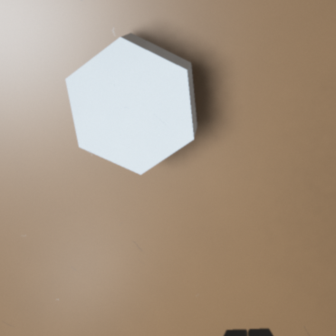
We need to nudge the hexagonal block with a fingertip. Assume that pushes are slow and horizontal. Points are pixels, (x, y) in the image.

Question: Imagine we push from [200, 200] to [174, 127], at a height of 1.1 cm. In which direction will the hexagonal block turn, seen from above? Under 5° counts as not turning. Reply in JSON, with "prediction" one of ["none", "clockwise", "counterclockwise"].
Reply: {"prediction": "counterclockwise"}
